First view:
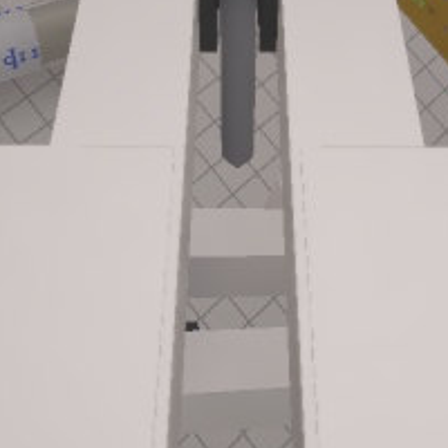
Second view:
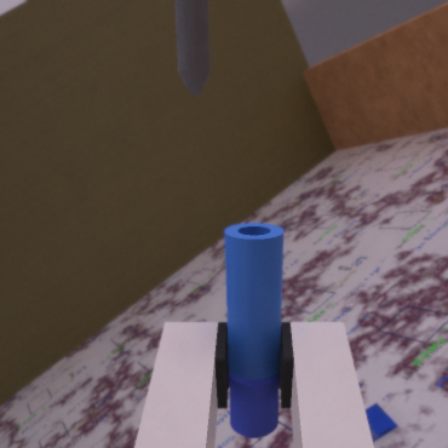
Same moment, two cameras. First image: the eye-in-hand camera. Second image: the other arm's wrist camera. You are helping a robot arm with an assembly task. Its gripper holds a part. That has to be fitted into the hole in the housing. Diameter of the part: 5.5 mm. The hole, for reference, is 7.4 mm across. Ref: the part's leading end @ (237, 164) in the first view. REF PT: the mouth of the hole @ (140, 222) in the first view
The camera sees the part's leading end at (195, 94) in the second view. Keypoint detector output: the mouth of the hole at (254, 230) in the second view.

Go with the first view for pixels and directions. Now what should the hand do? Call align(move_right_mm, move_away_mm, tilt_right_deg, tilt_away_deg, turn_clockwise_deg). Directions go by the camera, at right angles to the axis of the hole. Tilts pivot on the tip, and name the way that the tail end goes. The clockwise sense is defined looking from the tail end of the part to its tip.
align(-15.4, 5.8, 8, 3, 0)
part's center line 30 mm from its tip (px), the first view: (238, 35)
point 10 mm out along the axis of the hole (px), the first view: (145, 189)
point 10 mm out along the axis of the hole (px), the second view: (254, 183)
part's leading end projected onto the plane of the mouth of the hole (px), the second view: (203, 248)
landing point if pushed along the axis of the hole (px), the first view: (216, 261)
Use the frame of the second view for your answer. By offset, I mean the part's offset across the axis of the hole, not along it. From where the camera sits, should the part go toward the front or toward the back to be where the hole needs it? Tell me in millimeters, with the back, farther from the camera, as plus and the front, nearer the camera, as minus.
+12 mm
